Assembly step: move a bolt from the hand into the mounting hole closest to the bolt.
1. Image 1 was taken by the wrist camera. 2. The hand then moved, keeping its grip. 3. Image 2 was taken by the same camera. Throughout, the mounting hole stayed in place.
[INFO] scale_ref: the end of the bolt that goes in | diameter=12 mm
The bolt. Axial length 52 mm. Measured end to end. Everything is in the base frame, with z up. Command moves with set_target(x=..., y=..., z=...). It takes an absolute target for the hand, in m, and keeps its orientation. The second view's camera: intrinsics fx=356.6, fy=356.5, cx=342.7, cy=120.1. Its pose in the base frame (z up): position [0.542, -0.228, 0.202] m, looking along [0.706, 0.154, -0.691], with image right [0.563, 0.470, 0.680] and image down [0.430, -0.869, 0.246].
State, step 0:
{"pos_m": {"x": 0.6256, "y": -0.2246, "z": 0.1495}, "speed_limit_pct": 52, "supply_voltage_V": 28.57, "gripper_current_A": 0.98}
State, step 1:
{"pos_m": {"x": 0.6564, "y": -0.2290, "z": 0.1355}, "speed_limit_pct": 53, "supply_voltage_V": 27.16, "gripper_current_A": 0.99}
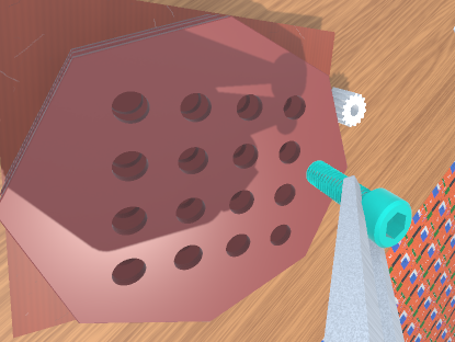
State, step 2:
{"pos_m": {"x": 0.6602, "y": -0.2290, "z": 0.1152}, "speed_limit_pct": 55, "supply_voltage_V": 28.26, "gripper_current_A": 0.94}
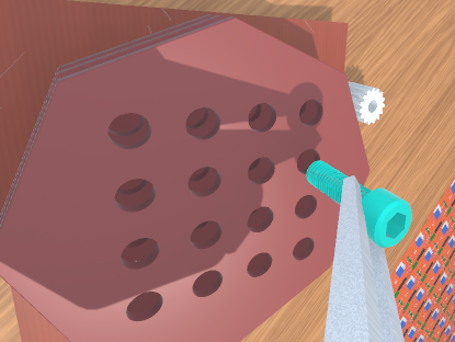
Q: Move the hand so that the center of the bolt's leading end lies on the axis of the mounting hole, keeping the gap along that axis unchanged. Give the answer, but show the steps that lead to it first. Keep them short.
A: Now at {"x": 0.6602, "y": -0.2290, "z": 0.1152}
Move by {"x": 0.0008, "y": 0.0019, "z": 0.0002}
x: 0.6602 + 0.0008 = 0.6610
y: -0.2290 + 0.0019 = -0.2271
z: 0.1152 + 0.0002 = 0.1154
Answer: set_target(x=0.6610, y=-0.2271, z=0.1154)

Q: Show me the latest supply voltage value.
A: 28.26 V

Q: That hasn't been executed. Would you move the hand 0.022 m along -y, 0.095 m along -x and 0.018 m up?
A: set_target(x=0.5652, y=-0.2510, z=0.1332)
